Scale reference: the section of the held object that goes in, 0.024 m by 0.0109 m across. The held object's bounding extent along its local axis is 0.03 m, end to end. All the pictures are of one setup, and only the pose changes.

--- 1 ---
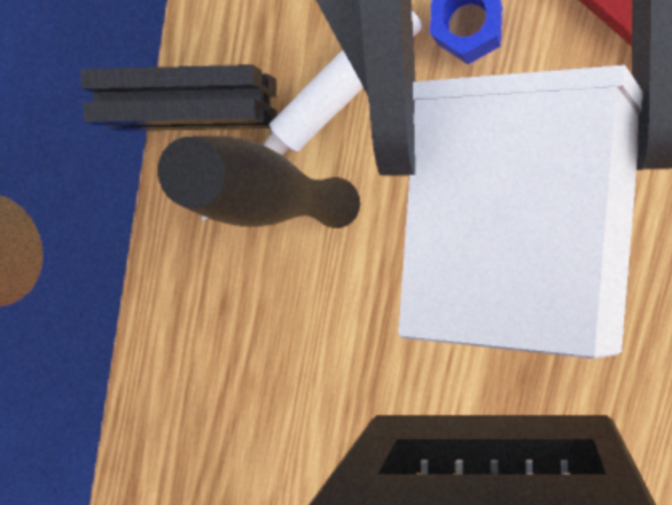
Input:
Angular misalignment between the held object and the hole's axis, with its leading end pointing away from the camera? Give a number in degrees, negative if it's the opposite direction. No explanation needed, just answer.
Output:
-7
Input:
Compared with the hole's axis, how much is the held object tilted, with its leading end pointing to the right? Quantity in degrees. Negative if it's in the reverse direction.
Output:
-5
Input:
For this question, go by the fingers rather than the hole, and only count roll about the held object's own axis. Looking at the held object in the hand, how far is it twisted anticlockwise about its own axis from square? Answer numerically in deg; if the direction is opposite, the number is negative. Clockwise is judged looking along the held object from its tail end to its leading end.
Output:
-25
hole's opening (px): (493, 455)
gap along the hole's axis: 12 mm

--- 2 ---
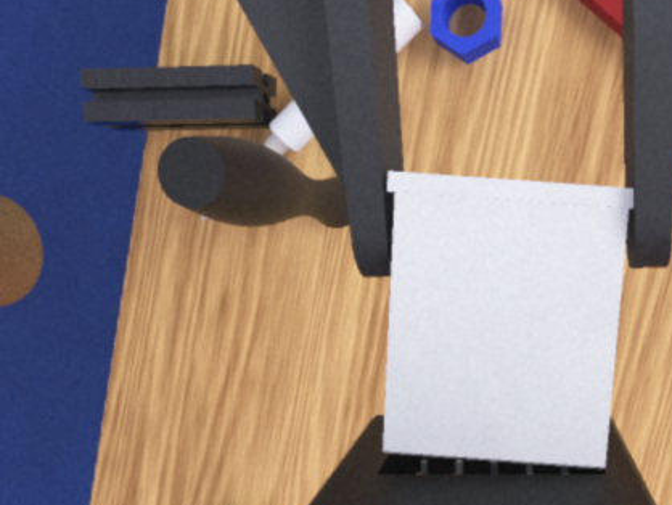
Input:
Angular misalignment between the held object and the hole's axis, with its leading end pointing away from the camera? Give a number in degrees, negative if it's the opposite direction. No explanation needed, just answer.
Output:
-2
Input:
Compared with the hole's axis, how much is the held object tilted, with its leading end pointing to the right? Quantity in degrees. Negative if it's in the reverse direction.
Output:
-4
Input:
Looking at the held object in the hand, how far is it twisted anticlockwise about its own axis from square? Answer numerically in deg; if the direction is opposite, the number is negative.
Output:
3
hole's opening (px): (493, 455)
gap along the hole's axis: 1 mm

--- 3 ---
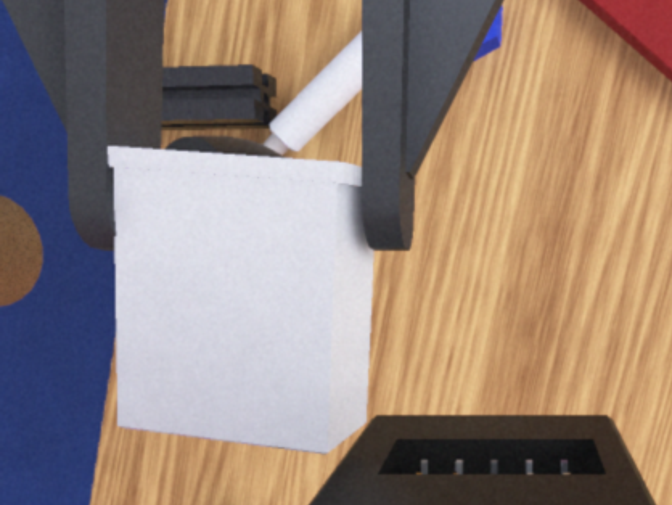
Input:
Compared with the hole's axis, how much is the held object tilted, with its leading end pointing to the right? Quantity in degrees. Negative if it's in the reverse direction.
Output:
-4
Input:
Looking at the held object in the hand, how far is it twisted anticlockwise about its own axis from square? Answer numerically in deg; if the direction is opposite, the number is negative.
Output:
-8
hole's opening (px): (493, 455)
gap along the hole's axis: 4 mm

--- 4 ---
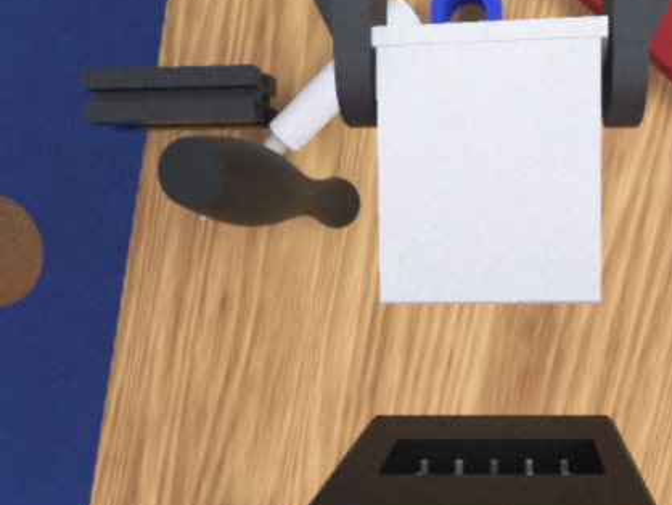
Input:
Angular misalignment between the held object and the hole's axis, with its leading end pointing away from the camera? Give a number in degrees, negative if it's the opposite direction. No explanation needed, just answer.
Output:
-6
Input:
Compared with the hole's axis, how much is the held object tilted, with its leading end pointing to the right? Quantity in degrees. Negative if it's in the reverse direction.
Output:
0
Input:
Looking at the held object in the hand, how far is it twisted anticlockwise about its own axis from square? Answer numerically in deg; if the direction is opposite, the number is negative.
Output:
-6
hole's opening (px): (493, 455)
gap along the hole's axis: 17 mm

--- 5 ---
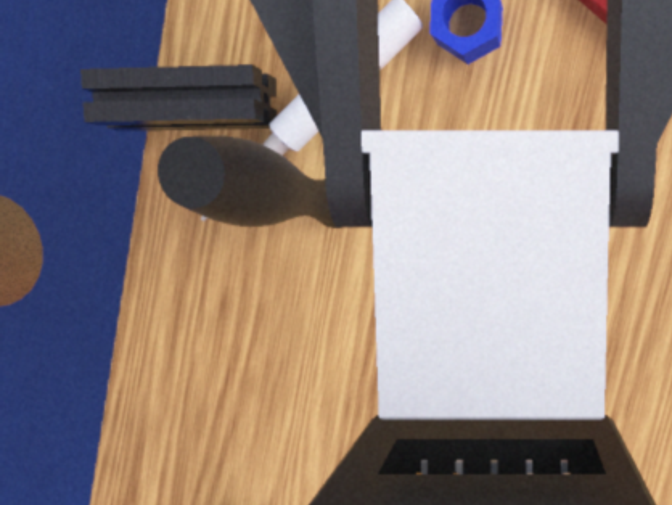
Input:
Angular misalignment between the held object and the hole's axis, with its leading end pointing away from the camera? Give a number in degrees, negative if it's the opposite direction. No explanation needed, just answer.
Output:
0
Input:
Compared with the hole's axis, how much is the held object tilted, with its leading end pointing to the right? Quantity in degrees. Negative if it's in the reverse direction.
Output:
0
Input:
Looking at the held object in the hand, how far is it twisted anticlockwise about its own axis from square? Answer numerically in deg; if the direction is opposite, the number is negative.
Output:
0
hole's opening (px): (493, 455)
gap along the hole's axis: 6 mm

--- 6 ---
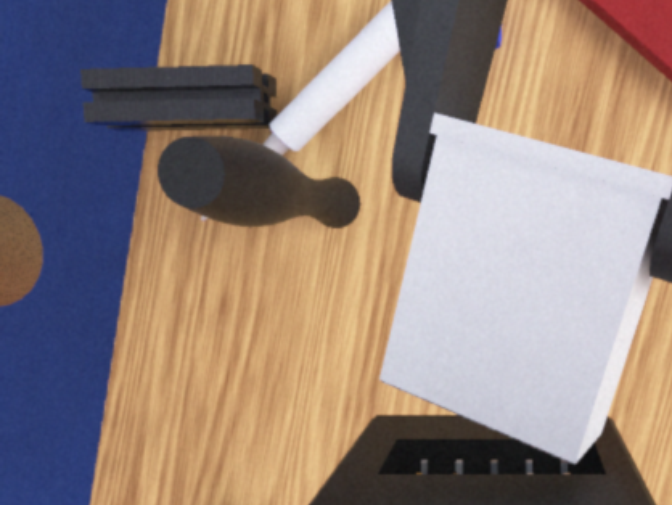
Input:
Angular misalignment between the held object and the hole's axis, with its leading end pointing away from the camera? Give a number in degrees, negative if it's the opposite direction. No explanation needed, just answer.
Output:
6
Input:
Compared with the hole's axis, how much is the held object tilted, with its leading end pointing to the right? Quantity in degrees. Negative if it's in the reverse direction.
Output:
-15
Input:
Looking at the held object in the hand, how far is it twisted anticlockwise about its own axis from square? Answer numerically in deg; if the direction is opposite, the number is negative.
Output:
0
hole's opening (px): (493, 455)
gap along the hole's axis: 6 mm

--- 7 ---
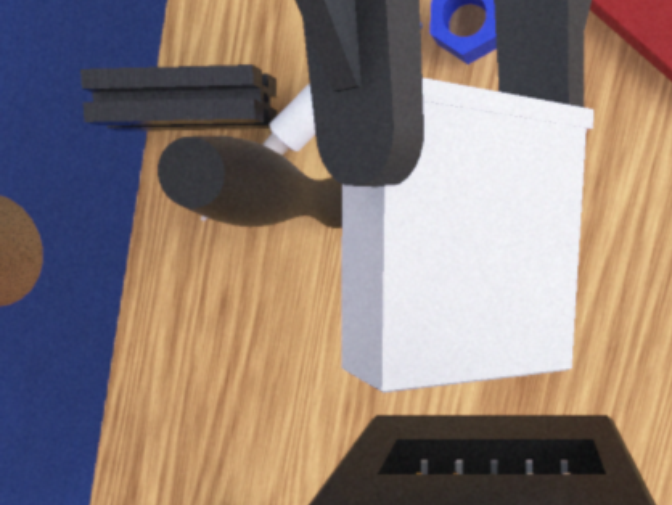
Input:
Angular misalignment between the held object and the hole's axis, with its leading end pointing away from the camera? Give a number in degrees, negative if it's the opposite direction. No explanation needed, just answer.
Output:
0
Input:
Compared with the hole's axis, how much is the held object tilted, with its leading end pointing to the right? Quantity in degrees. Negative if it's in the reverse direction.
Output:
-3
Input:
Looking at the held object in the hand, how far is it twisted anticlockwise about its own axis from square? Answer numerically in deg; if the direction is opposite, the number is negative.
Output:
-21
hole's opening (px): (493, 455)
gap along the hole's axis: 10 mm

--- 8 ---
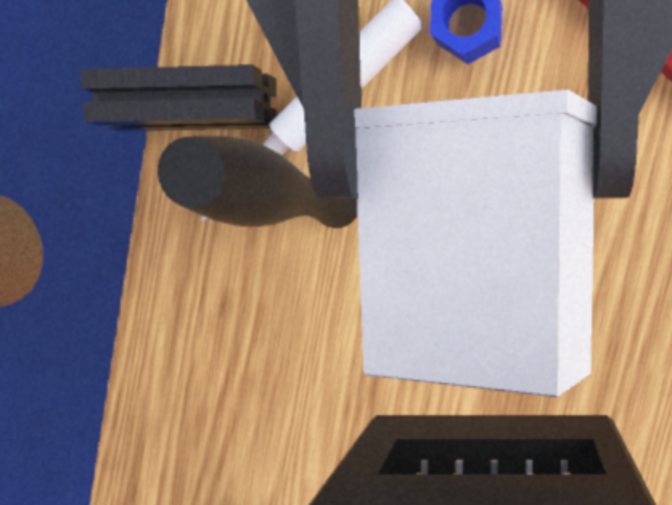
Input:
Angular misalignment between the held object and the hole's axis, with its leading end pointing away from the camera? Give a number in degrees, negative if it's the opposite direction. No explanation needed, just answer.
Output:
0
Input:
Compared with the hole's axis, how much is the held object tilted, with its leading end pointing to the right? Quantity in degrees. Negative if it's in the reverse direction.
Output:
0
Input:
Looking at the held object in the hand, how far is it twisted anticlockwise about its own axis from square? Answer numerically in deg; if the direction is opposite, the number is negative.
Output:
-26
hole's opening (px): (493, 455)
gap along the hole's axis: 9 mm
